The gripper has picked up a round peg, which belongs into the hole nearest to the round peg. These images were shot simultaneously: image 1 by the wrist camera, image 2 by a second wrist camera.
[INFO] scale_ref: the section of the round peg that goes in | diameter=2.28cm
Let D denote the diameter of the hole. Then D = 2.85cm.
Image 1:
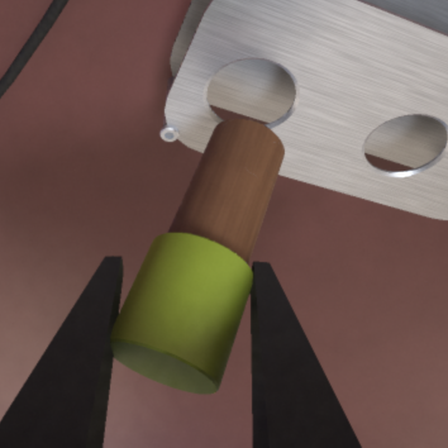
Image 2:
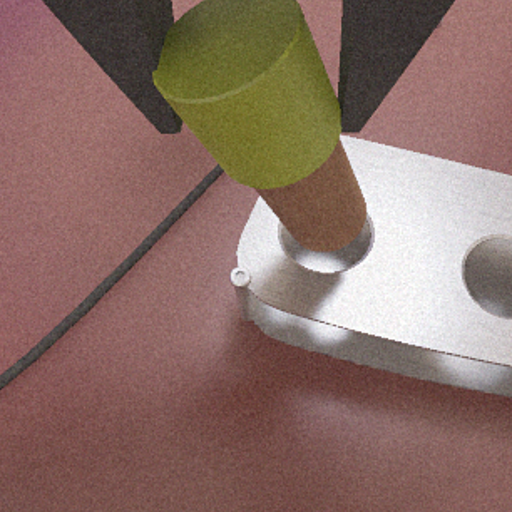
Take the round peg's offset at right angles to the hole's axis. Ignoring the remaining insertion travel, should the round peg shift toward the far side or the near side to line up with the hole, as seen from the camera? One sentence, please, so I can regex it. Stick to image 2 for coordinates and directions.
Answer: It should shift toward the far side.

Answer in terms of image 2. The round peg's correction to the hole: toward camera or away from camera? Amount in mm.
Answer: Away from camera, 5 mm.

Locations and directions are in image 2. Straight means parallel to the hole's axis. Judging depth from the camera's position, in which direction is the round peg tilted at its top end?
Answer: Toward the camera's position

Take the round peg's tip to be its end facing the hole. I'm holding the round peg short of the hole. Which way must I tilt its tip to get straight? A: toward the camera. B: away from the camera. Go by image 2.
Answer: A

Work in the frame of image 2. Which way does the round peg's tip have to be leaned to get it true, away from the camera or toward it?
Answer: Toward

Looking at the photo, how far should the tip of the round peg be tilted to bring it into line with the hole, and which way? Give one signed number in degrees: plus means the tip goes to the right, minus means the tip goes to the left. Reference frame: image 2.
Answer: -17°

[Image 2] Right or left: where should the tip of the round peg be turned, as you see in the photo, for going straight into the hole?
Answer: left

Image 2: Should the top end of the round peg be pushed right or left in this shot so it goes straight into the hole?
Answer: Right.
